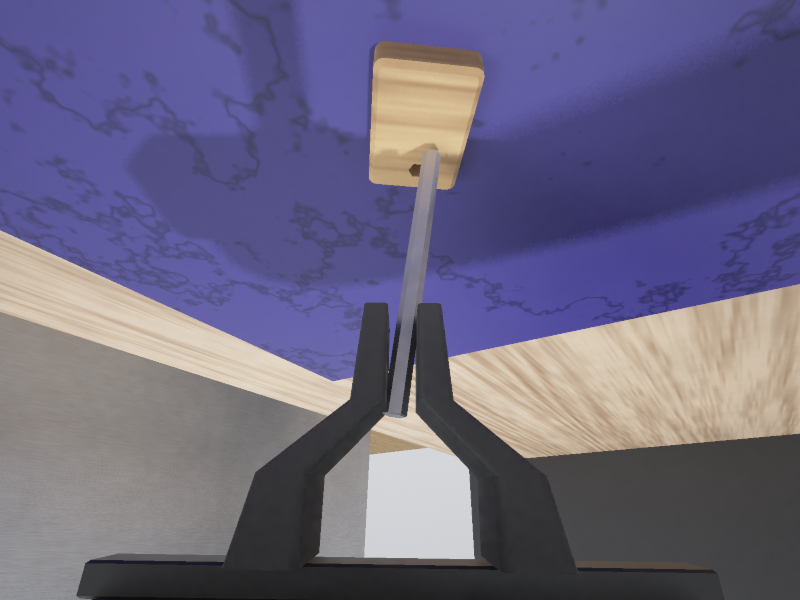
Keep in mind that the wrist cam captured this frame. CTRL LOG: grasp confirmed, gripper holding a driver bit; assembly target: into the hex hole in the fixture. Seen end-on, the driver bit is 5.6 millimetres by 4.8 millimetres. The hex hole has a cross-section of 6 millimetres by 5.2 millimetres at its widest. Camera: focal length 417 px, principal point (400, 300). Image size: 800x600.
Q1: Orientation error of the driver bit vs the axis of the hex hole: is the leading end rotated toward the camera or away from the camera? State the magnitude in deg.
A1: toward, 4°
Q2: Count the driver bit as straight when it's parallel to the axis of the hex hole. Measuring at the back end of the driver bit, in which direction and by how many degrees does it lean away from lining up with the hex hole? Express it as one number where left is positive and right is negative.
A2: +7°
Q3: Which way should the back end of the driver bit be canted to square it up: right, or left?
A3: It should be canted right.
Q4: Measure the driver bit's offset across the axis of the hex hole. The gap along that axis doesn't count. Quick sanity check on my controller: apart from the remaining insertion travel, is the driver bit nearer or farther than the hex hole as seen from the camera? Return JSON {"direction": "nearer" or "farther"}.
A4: {"direction": "nearer"}
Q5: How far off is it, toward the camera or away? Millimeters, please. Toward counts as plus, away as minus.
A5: +9 mm
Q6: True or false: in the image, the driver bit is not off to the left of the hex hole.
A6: True
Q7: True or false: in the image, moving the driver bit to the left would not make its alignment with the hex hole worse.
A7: True
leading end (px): (431, 154)
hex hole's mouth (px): (417, 170)
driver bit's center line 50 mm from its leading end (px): (410, 302)
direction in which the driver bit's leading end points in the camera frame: [0.14, -0.89, 0.43]
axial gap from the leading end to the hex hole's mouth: 3 mm
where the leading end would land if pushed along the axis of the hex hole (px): (431, 148)
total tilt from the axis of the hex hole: 8°
